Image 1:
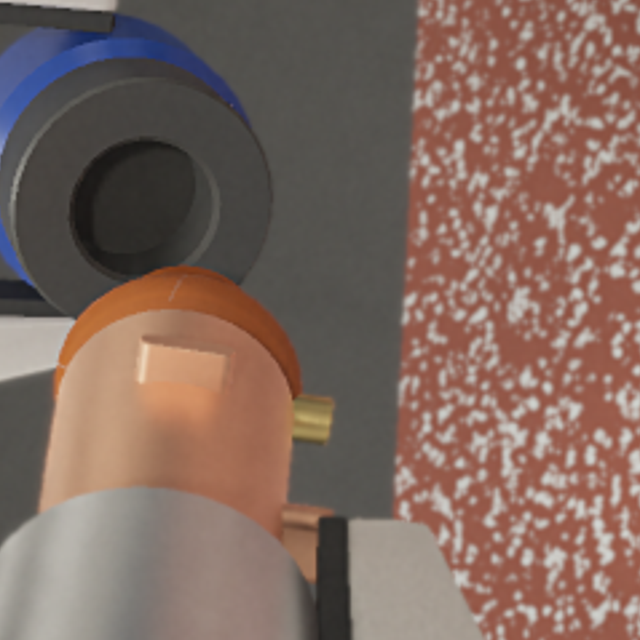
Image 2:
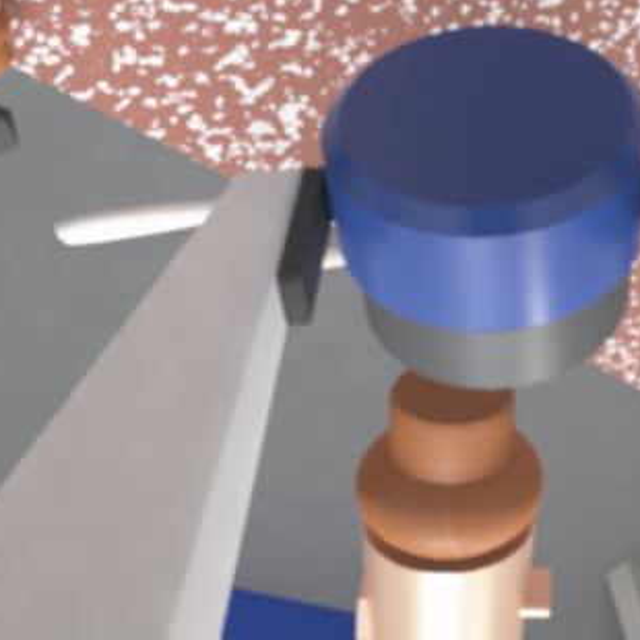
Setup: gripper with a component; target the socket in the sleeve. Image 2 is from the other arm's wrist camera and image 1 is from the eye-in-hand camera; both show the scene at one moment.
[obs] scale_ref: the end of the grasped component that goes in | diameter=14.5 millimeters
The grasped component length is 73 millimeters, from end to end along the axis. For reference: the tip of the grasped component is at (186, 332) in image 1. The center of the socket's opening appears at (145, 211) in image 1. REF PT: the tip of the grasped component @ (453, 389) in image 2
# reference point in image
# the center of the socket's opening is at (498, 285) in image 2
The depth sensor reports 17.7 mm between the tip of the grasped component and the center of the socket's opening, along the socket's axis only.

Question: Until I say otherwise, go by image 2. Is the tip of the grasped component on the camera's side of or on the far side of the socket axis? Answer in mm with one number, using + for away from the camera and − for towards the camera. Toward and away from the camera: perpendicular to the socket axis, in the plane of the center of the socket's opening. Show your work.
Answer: Image 2: leading end at (453, 389), socket at (498, 285)
Image 1: leading end at (186, 332), socket at (145, 211)
Let g be the gap along the axis, d the offset away from image 2's camera, and s the offset to the right in image 2
s ≈ -6.0 mm
In image 2 it looks 11.5 mm out along the axis: 0.69 g - 0.72 d - 0.02 s = 11.5
In image 1 it looks 11.6 mm out along the axis: 0.4 g + 0.69 d - 0.61 s = 11.6
Solving: g = 17.8 mm, d = 1.2 mm
Final answer: 1.2
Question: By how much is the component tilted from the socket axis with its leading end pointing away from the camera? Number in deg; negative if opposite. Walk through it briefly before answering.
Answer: Leading end at (453, 389)
30 mm back along its center line: (447, 596)
If it were straight, that would be at (468, 536)
The difference has a component of 63.2 px towards the camera
At about 7.09 px/mm, that's 63.2 / 7.09 = 8.9 mm
Its tail end leans asin(8.9 / 30) = 17° that way, so its leading end points away from the camera
Final answer: 17
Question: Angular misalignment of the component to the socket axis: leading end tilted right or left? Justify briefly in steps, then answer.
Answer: Leading end at (453, 389)
30 mm back along its center line: (447, 596)
If it were straight, that would be at (468, 536)
The difference has a component of 24.7 px left
At about 7.94 px/mm, that's 24.7 / 7.94 = 3.1 mm
Its tail end leans asin(3.1 / 30) = 6° that way, so its leading end points right
Final answer: right
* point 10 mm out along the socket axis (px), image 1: (170, 245)
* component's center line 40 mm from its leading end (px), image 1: (157, 557)
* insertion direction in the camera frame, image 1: [-0.33, -0.47, 0.81]
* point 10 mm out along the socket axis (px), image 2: (502, 347)
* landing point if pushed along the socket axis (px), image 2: (441, 282)
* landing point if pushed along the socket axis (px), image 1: (143, 266)
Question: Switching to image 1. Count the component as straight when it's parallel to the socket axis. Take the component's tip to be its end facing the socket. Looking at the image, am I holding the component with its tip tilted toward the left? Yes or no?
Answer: No
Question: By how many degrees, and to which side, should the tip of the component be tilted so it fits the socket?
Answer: 18° to the left
